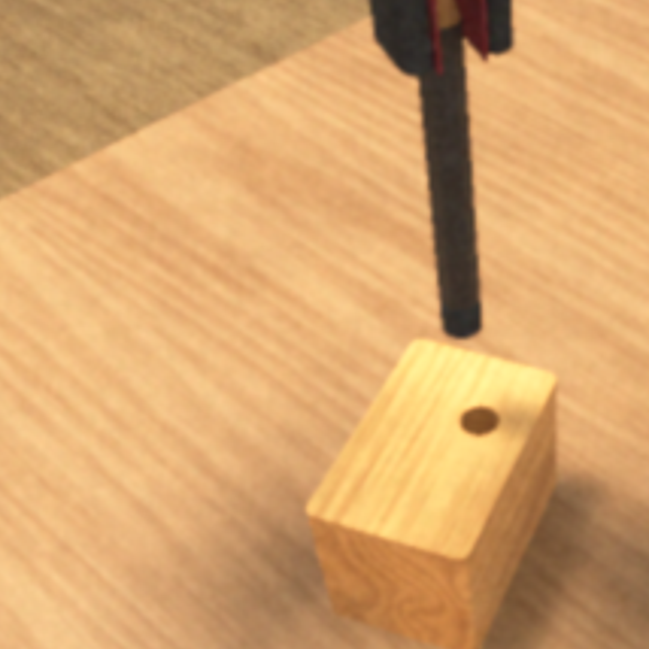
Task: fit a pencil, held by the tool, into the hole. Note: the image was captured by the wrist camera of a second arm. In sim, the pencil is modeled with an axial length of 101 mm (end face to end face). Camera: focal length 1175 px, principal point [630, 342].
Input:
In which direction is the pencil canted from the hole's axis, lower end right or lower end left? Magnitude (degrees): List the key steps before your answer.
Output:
Lower end at [462, 328]
50 mm back along its center line: [448, 158]
If it were straight, that would be at [448, 166]
The difference has a component of 1.2 px right
At about 4.59 px/mm, that's 1.2 / 4.59 = 0.3 mm
Its rear end leans asin(0.3 / 50) = 0° that way
Answer: 0°

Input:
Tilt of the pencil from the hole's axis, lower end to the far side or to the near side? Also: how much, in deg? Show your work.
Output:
Lower end at [462, 328]
50 mm back along its center line: [448, 158]
If it were straight, that would be at [448, 166]
The difference has a component of 7.9 px to the far side
At about 2.72 px/mm, that's 7.9 / 2.72 = 2.9 mm
Its rear end leans asin(2.9 / 50) = 3° that way, so its lower end points to the near side
Answer: near side, 3°

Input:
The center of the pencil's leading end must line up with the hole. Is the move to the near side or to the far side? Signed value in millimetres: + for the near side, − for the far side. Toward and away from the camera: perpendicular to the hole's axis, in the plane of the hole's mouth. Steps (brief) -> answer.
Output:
Lower end at [462, 328], hole at [479, 420]
Gap along the axis ≈ 28.9 mm
Pushed straight in, it lands at [469, 406]
Its miss has a component of 15.5 px to the far side
Scale that way ≈ 2.82 px/mm
Offset = 15.5 / 2.82 = 5.5 mm
Answer: 5.5

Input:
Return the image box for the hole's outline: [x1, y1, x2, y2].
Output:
[459, 405, 500, 436]

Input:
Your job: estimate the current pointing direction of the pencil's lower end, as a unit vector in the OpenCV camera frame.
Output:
[-0.03, 0.75, 0.67]
